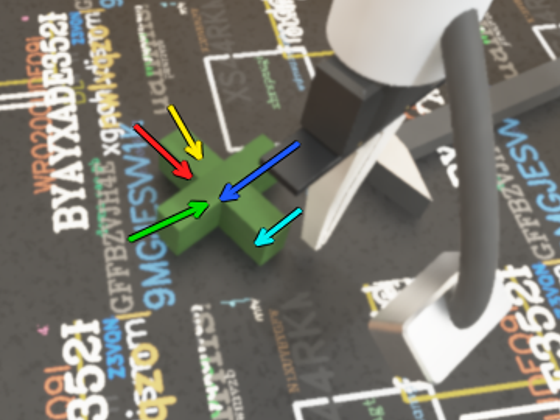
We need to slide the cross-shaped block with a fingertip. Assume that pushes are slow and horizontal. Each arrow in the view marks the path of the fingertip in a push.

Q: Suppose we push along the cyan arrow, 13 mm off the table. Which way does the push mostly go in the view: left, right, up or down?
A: left

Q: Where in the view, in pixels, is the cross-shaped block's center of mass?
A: [220, 193]

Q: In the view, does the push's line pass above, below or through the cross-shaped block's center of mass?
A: Below it

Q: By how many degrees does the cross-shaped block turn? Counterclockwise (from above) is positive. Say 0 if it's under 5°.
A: -23
